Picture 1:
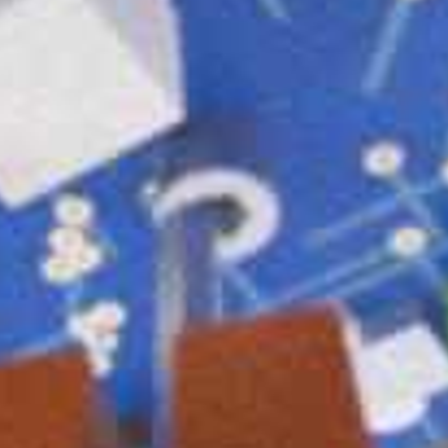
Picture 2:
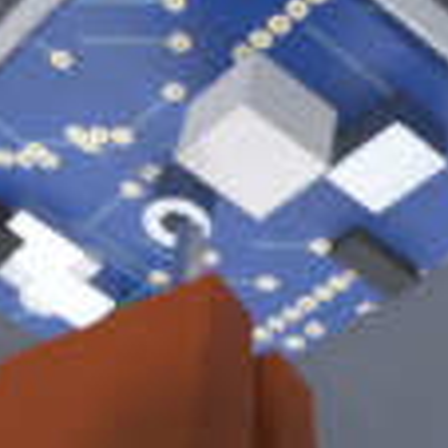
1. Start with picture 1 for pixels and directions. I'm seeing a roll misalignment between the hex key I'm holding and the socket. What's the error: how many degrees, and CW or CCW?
24° CW
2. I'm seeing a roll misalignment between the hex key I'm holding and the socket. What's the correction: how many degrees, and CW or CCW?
24° CCW
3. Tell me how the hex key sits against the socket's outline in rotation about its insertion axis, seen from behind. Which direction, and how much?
Clockwise, 24 degrees
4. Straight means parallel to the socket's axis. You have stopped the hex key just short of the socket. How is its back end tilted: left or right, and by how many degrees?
Left, 3°
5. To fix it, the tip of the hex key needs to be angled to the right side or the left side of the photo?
It needs to be angled to the left side.
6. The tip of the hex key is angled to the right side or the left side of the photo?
It is angled to the right side.
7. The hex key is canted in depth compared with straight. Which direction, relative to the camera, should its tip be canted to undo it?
Toward the camera
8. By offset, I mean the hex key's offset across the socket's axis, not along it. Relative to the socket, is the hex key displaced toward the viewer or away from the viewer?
Toward the viewer
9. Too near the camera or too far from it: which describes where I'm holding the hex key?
Too near the camera.
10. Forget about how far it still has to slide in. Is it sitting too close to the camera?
Yes
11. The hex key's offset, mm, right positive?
-1 mm
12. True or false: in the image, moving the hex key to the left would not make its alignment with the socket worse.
False
